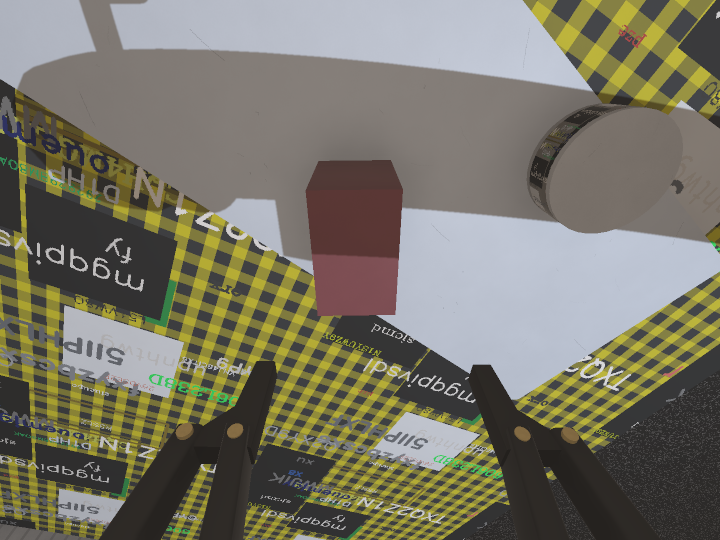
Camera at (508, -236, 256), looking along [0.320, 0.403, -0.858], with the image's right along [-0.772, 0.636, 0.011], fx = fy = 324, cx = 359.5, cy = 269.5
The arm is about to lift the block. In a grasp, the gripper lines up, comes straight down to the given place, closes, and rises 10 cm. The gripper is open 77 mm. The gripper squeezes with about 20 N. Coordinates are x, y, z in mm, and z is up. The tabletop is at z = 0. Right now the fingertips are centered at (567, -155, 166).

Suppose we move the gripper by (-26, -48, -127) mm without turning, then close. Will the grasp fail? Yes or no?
Yes
